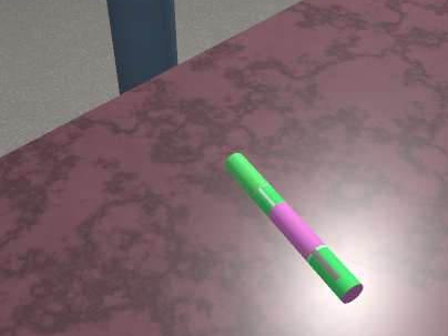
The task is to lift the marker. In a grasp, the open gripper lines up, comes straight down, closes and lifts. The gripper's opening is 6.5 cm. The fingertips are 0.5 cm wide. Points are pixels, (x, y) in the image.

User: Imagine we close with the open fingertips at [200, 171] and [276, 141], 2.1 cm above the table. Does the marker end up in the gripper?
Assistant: No
